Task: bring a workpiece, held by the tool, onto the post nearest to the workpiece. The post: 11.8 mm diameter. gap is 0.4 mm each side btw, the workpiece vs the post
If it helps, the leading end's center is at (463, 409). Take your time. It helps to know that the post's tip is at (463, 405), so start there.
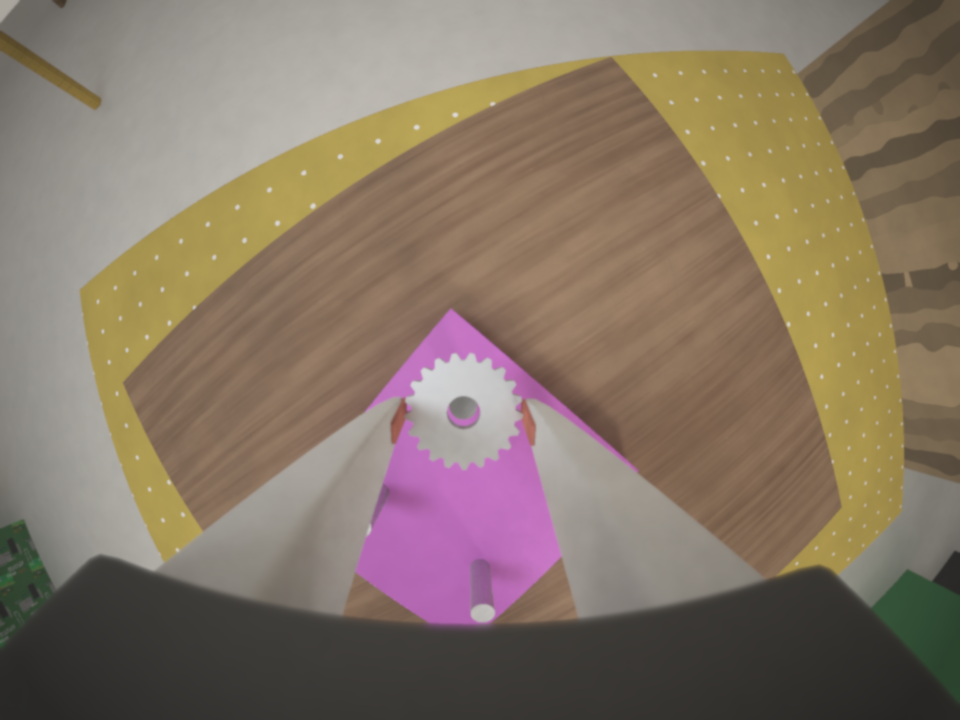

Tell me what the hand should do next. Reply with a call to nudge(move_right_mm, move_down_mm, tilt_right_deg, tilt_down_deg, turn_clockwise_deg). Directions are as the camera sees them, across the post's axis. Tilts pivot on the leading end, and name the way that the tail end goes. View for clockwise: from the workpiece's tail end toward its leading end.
nudge(-0.4, 0.0, 0, 0, 0)
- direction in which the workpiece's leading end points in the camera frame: [-0.03, -0.03, 1.00]
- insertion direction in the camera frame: [-0.03, -0.03, 1.00]
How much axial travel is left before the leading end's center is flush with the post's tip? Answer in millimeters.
Can't tell exactly when looking along the axis: about 0 to 18 mm. A look from the side would help.
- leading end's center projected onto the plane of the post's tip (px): (464, 405)
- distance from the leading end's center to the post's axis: 0.4 mm
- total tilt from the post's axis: 0°
